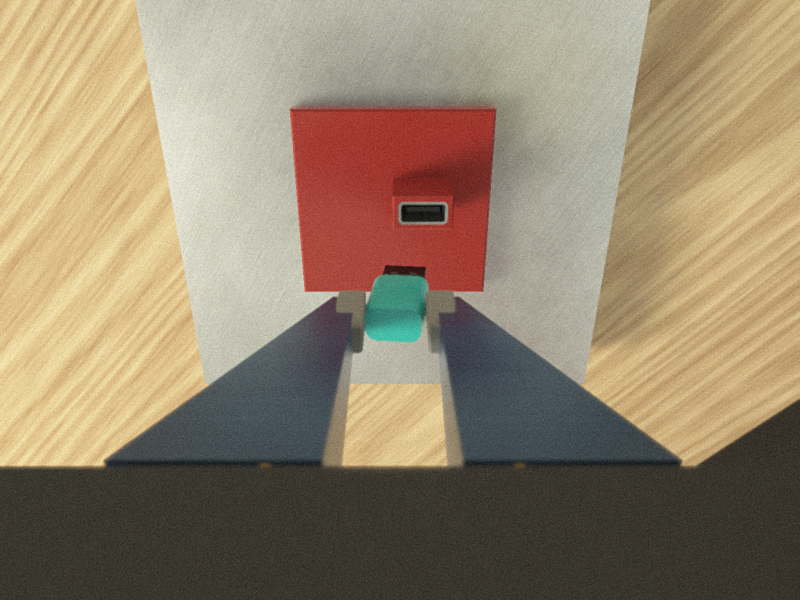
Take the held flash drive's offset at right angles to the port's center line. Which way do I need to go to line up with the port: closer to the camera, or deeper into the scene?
Closer to the camera.
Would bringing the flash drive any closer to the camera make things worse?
No
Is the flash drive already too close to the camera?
No
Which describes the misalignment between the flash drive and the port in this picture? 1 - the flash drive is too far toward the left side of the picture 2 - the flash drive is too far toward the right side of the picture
1
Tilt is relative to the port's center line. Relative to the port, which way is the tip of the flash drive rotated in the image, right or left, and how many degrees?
Right, 6 degrees
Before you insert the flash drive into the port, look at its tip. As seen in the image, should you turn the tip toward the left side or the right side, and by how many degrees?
The left side, 6 degrees
